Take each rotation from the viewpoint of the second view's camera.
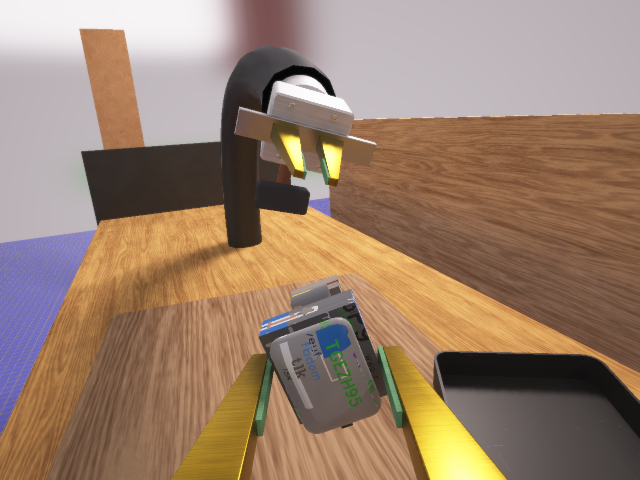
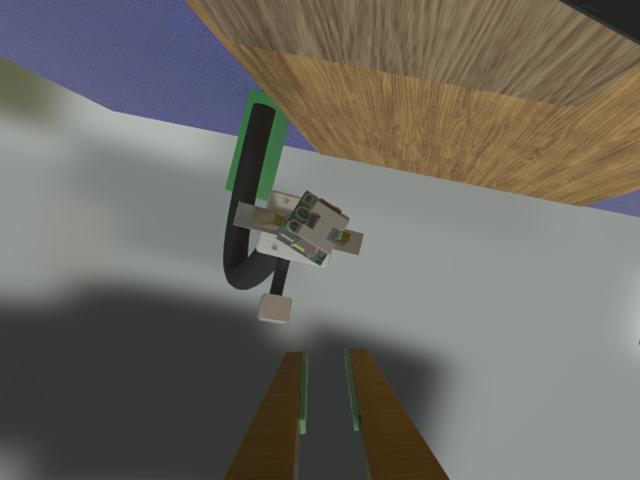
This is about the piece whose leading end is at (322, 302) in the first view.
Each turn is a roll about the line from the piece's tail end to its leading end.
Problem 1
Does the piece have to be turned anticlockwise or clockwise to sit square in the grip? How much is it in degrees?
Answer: 18.2 deg anticlockwise
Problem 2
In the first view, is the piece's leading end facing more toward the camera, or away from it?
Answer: away
